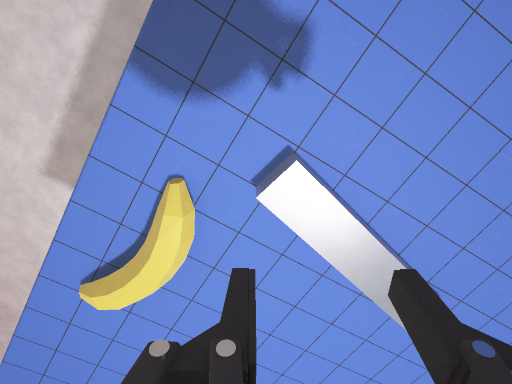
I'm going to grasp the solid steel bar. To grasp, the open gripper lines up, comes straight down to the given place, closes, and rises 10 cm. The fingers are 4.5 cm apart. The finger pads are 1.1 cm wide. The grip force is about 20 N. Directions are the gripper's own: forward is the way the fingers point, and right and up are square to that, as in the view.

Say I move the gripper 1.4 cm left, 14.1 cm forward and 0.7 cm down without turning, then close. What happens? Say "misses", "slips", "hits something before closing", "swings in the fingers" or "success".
hits something before closing

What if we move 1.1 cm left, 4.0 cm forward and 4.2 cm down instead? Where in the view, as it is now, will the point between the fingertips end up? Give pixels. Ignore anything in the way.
[276, 294]

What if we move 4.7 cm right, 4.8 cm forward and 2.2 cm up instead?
[412, 168]

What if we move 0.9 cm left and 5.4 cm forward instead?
[282, 205]

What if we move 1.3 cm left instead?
[283, 281]

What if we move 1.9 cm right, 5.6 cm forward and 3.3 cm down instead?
[331, 259]

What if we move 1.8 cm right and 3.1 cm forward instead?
[351, 232]

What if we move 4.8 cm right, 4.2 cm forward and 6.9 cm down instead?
[383, 330]

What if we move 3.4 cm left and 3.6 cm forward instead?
[228, 224]
